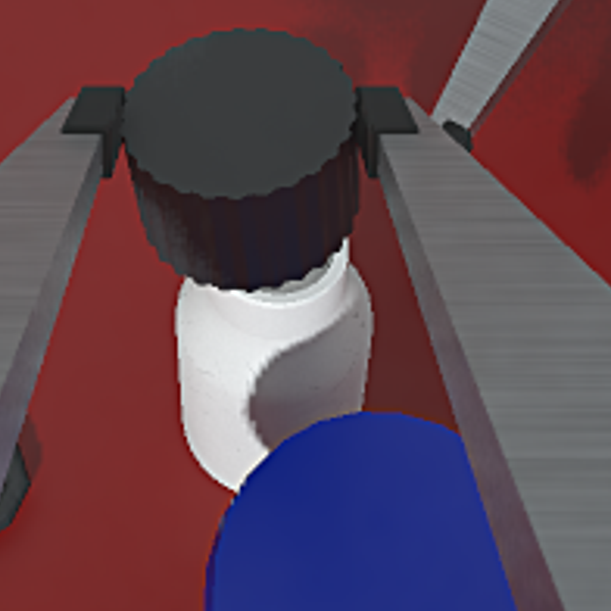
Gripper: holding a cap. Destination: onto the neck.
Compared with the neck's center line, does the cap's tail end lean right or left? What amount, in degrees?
Left, 5°
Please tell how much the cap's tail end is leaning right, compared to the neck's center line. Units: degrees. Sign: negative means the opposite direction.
-5
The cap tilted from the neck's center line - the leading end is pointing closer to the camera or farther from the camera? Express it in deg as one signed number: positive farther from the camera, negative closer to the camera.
0
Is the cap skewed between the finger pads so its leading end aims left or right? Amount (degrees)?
Right, 5°
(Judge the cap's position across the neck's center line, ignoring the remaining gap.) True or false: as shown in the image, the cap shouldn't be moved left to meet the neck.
True
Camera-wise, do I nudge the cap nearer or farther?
farther
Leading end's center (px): (249, 197)
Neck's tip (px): (276, 243)
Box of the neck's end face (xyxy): [208, 189, 345, 303]
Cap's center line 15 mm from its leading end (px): (240, 126)
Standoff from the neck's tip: 27 mm
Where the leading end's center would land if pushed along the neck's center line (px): (248, 304)
